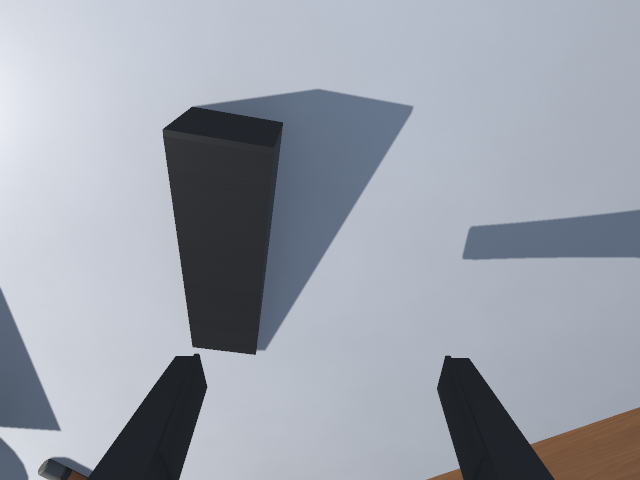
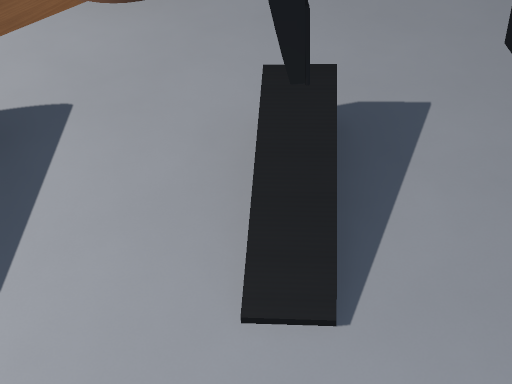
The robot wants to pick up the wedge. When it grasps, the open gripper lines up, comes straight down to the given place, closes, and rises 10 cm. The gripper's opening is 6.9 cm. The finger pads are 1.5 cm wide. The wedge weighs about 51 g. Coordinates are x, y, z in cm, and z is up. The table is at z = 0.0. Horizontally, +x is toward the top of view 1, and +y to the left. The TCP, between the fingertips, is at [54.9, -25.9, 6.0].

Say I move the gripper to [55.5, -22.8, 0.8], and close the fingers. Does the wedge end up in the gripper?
Yes
